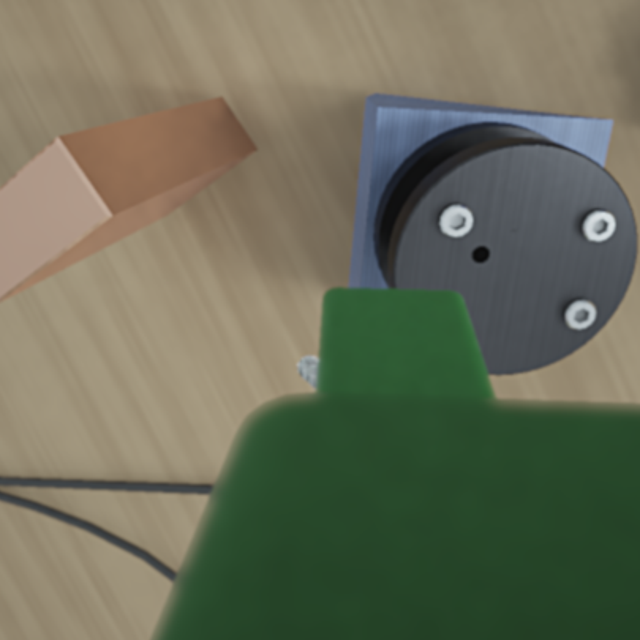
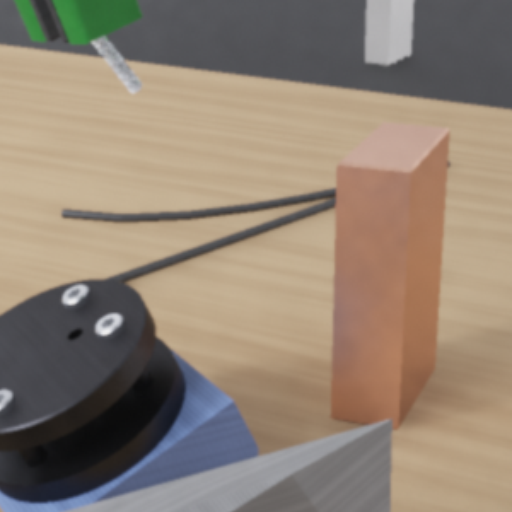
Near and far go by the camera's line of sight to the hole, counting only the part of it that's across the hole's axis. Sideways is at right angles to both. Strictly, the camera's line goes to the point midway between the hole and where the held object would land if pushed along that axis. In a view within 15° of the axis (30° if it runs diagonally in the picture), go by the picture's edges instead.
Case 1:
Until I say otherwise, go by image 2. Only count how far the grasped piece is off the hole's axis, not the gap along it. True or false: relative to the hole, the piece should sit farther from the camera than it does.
False
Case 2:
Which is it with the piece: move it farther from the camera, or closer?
Move it closer to the camera, 8 mm.
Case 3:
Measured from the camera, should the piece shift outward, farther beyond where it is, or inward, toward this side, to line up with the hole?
Inward
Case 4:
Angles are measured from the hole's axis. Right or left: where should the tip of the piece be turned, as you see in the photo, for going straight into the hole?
left
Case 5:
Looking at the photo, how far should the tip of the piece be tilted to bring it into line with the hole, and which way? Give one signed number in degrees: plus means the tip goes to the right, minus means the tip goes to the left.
-10°
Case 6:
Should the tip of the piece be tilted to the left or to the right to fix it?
The tip should be tilted to the left.
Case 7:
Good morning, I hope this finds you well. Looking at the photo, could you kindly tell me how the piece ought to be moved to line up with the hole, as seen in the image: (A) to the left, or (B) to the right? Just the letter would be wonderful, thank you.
A
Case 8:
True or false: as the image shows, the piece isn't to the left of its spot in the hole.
True
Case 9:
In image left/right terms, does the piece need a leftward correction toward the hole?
Yes
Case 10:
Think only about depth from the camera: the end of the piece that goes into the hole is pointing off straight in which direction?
Away from the camera
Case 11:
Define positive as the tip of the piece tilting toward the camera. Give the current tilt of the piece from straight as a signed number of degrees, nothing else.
-17
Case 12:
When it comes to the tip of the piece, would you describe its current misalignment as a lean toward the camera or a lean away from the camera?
Away
